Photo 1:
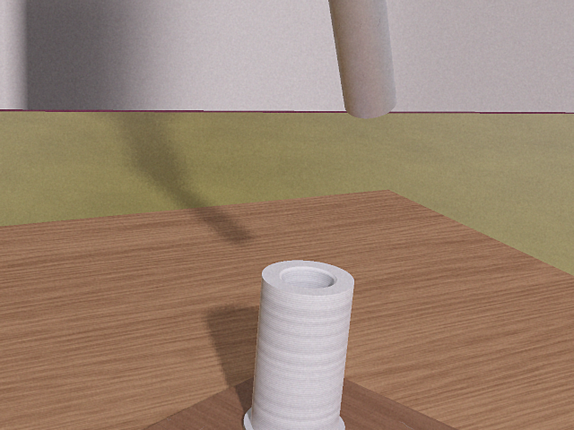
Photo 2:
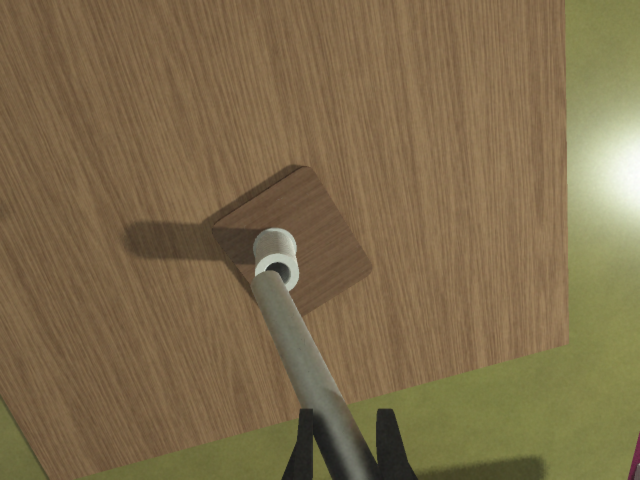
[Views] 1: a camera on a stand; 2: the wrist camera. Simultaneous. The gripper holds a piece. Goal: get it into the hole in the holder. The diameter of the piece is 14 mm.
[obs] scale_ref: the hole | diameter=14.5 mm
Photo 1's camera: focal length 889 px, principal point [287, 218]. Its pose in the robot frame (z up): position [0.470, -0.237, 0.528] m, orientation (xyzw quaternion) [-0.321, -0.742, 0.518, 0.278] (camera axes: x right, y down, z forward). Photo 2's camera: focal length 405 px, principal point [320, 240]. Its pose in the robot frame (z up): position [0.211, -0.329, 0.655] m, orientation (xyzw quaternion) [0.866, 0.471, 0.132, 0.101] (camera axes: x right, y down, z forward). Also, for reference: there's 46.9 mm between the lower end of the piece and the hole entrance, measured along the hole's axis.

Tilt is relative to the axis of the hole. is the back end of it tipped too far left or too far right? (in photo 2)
right
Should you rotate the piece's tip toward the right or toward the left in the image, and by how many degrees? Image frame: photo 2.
Toward the right, 16°
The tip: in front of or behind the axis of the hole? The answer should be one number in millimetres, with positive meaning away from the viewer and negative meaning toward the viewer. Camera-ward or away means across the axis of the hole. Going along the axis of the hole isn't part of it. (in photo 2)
-15.8
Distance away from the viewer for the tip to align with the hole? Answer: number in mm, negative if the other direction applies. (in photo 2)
15.8
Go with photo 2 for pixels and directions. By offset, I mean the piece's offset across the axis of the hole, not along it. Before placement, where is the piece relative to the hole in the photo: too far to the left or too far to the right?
It's too far to the left.
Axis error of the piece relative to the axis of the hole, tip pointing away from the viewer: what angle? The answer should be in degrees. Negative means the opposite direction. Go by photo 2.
-22
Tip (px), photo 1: [370, 103]
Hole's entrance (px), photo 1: [308, 277]
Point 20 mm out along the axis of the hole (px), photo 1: [314, 207]
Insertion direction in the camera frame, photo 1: [-0.08, 0.95, 0.31]
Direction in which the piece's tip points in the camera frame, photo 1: [0.17, 0.75, 0.65]
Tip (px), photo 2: [265, 282]
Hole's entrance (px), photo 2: [277, 274]
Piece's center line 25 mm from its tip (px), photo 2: [284, 323]
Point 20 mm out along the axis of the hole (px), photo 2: [278, 288]
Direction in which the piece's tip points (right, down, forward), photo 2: [-0.40, -0.59, 0.70]
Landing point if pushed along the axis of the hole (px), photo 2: [265, 248]
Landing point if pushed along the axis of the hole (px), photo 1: [352, 266]
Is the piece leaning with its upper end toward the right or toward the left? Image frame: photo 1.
Its upper end is leaning toward the left.
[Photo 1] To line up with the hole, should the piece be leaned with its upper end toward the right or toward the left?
Its upper end should be leaned toward the right.
